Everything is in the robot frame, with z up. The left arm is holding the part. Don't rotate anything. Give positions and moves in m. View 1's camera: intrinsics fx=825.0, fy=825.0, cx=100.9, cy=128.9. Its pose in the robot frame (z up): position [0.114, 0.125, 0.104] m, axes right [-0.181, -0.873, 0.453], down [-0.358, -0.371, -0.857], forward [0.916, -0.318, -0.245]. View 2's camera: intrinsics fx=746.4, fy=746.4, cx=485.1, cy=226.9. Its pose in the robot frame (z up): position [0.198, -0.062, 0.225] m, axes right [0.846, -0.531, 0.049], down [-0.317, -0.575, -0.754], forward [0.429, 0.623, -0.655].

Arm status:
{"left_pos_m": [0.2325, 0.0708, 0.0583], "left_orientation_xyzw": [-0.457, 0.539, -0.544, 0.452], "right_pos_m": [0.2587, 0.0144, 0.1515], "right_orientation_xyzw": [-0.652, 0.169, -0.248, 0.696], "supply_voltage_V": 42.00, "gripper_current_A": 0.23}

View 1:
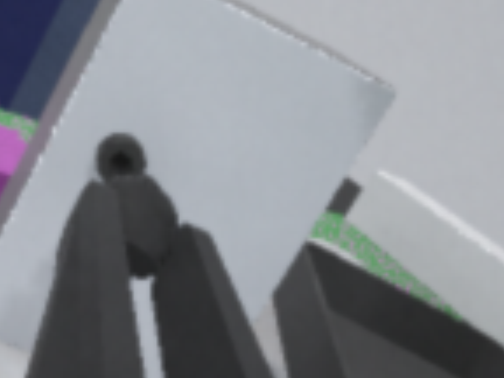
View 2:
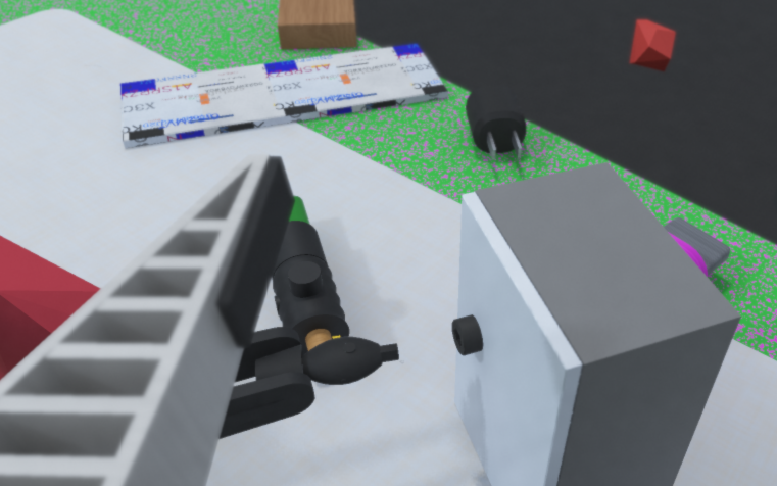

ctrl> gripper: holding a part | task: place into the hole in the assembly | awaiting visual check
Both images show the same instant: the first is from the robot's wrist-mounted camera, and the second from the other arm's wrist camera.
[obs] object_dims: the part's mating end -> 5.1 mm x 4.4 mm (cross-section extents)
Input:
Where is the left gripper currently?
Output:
[0.2325, 0.0708, 0.0583]
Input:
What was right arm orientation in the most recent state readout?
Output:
[-0.652, 0.169, -0.248, 0.696]
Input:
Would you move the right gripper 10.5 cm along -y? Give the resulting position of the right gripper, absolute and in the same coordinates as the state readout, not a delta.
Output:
[0.2587, -0.0906, 0.1515]
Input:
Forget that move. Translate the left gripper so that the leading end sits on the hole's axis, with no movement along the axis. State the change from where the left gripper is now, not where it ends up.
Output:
[0.0004, 0.0020, -0.0038]
